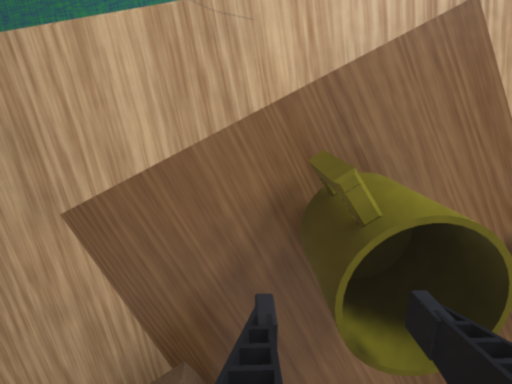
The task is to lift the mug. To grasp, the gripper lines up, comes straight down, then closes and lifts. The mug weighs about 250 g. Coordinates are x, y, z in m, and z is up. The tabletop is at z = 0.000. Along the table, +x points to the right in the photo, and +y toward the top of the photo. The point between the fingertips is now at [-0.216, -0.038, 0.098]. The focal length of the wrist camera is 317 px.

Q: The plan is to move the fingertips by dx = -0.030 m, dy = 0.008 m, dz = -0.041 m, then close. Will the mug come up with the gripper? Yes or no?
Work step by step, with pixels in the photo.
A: Open fingertips: [212, 254] and [320, 253]
Their height above the table: 0.057 m
Way in: a finger hits the mug at [355, 269].
Answer: No

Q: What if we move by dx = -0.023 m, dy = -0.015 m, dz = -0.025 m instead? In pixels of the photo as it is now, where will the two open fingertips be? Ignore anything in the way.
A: [224, 307] and [338, 305]

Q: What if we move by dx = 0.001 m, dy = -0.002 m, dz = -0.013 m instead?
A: [272, 298] and [395, 296]

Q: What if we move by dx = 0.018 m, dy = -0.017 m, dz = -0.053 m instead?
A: [292, 280] and [388, 279]
